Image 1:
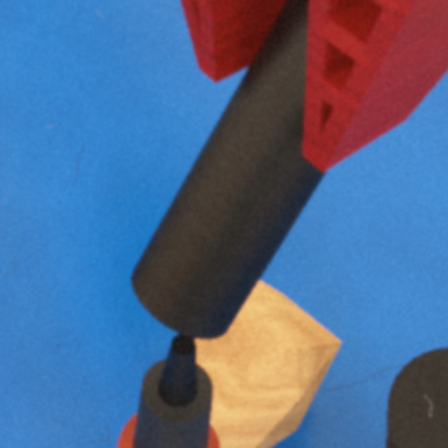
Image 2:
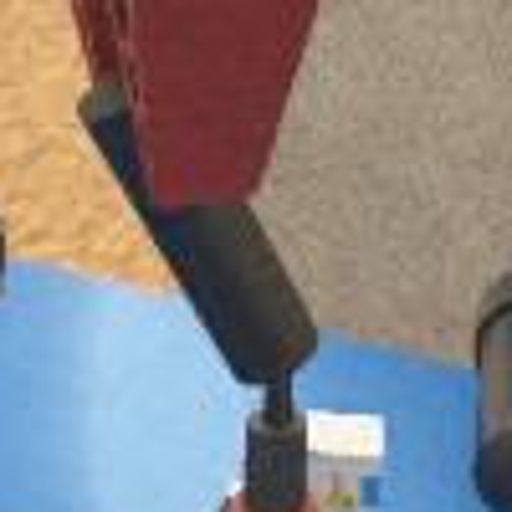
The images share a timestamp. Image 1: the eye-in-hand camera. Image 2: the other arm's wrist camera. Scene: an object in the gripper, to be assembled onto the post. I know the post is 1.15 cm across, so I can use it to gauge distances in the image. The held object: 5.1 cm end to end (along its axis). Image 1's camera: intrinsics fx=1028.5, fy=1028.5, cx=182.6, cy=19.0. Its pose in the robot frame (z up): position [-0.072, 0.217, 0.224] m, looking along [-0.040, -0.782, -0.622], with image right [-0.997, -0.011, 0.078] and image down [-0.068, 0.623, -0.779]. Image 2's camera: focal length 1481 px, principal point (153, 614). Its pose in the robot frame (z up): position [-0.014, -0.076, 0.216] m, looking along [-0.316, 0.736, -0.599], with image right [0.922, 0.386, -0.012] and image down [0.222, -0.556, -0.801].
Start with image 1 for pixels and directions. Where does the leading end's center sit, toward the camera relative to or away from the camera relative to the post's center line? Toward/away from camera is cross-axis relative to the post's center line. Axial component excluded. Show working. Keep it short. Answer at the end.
Image 1: leading end at (180, 299), post at (183, 344)
Image 2: leading end at (276, 355), post at (280, 362)
Let g be the gap along the axis, d the offset away from image 1's camera, and s the offset to the right in image 1
s ≈ -1.2 mm
In image 1 it looks 5.7 mm out along the axis: 0.56 g + 0.83 d + 0.01 s = 5.7
In image 2 it looks 1.2 mm out along the axis: 0.89 g - 0.42 d + 0.18 s = 1.2
Solving: g = 3.7 mm, d = 4.4 mm
Final answer: Away

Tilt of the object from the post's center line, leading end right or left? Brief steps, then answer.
Leading end at (180, 299)
30 mm back along its center line: (285, 123)
If it were straight, that would be at (199, 146)
The difference has a component of 84.8 px right
At about 8.09 px/mm, that's 84.8 / 8.09 = 10.5 mm
Its top leans asin(10.5 / 30) = 20° that way, so its leading end points left
Final answer: Left

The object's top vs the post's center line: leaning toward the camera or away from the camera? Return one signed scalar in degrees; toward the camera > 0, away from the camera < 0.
-20

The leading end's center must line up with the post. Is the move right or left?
Right
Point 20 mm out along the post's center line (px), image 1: (196, 250)
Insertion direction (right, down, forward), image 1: [-0.08, 0.78, 0.62]
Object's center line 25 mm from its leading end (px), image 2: (207, 232)
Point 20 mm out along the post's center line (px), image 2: (285, 247)
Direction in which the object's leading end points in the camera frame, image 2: [0.47, 0.63, 0.62]
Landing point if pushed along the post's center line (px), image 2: (275, 375)
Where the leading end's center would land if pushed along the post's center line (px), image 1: (178, 315)
